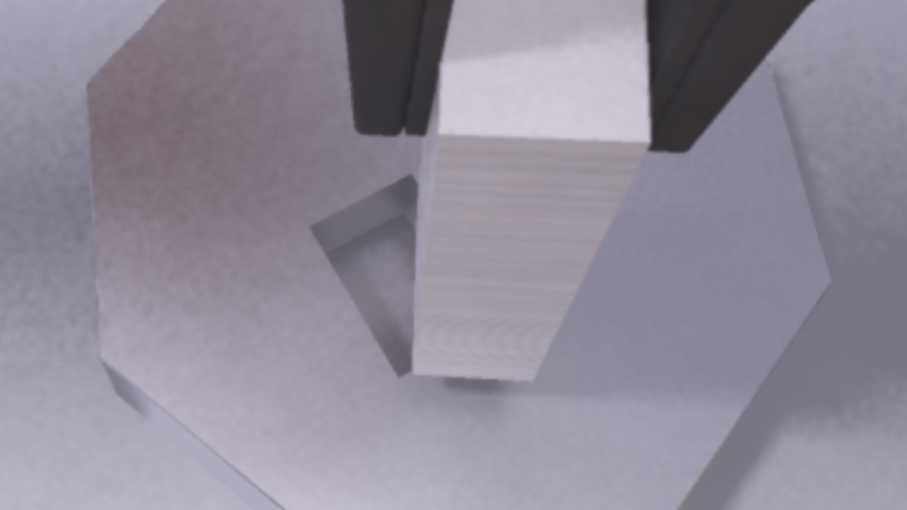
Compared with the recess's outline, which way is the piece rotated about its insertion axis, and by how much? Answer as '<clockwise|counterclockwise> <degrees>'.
clockwise 33
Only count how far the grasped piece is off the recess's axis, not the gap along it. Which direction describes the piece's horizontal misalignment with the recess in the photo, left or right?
Right
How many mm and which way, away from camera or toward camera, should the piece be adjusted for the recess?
3.4 mm away from the camera.
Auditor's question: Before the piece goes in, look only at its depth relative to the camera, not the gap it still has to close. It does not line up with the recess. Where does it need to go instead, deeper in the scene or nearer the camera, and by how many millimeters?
Deeper in the scene, 3.4 mm
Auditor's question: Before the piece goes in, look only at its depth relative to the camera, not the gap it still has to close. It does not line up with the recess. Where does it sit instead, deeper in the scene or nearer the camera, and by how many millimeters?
Nearer the camera, 3.4 mm
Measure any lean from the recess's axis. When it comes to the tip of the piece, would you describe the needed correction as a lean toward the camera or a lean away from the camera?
Toward
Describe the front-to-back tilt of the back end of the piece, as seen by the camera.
Leaning toward the camera
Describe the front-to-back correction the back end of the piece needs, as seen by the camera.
Leaning away from the camera
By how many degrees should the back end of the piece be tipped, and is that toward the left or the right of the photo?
2°, toward the right.
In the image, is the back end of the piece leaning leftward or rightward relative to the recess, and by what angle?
Leftward, 2°
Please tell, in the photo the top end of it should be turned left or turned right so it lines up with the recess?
right
